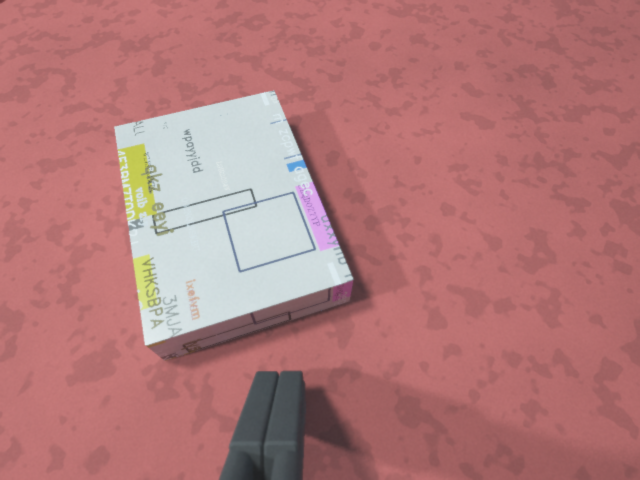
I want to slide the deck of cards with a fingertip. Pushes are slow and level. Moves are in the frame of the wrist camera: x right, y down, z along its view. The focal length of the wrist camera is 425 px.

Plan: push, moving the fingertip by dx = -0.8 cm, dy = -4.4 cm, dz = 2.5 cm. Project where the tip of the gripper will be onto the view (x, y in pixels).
[263, 239]

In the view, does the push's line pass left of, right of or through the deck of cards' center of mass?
Right of it

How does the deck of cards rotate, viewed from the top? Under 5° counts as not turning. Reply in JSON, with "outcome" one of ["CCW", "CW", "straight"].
{"outcome": "CCW"}
